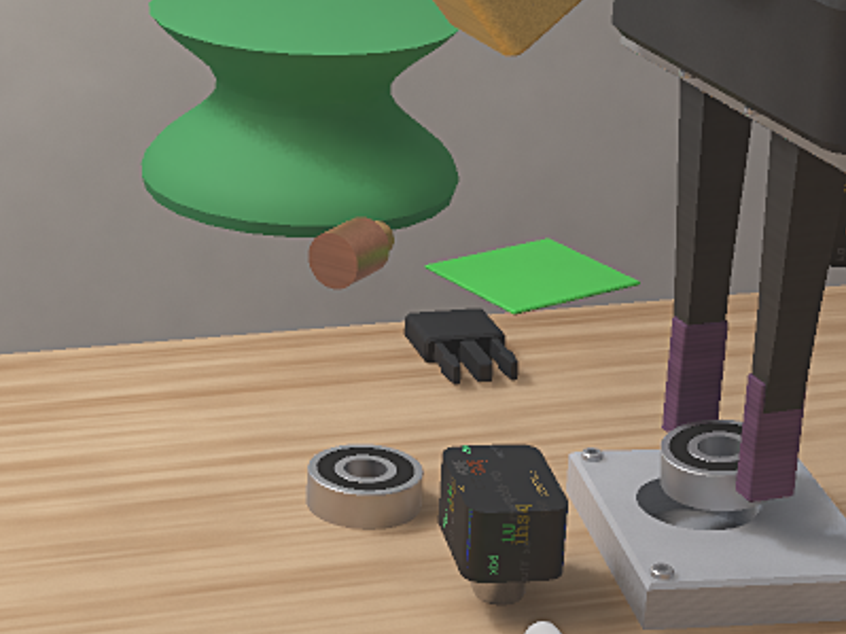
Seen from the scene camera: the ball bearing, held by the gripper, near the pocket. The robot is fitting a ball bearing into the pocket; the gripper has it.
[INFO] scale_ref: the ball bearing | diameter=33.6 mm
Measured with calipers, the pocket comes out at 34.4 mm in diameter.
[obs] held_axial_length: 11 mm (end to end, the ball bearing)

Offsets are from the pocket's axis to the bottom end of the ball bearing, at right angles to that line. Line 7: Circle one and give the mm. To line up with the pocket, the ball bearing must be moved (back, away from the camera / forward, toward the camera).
Forward, toward the camera, 3.3 mm
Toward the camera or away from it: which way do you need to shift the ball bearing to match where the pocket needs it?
Toward
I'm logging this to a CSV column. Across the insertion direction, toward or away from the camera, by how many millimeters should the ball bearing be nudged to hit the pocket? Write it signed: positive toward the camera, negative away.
3.3
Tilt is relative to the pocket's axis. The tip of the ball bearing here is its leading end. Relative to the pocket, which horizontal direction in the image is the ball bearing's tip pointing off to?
Right
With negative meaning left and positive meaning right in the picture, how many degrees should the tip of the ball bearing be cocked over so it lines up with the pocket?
-5°
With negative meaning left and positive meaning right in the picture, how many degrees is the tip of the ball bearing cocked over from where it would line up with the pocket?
5°
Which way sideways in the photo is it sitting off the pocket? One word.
right
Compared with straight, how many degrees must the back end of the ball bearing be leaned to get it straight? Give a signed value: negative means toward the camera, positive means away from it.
+4°
